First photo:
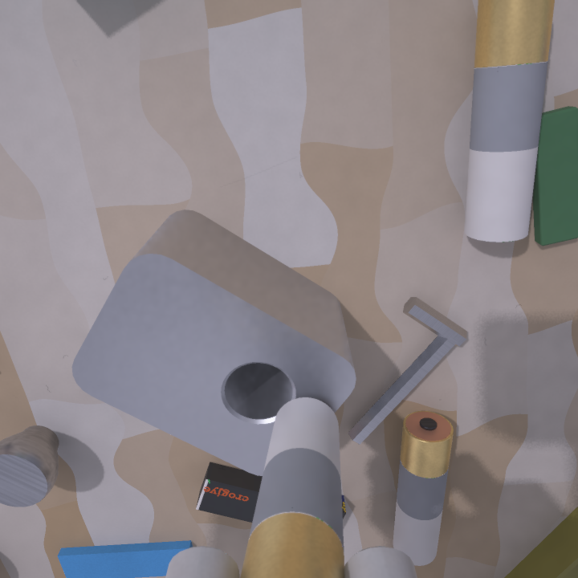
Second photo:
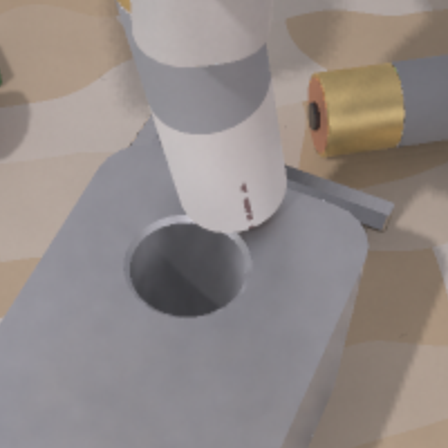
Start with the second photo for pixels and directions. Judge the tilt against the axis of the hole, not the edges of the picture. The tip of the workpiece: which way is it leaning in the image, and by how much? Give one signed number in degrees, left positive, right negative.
-10°
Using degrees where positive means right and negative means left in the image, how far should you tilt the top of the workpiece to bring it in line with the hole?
10°
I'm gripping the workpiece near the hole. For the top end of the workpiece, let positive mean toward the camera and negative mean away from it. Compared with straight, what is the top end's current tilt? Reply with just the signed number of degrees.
6
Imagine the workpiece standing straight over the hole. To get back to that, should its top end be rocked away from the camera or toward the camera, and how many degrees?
Away from the camera, 6 degrees.
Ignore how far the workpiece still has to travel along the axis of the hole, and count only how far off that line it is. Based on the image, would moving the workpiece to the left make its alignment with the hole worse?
No
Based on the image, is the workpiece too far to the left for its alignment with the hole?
No
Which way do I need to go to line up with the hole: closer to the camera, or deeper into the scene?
Closer to the camera.
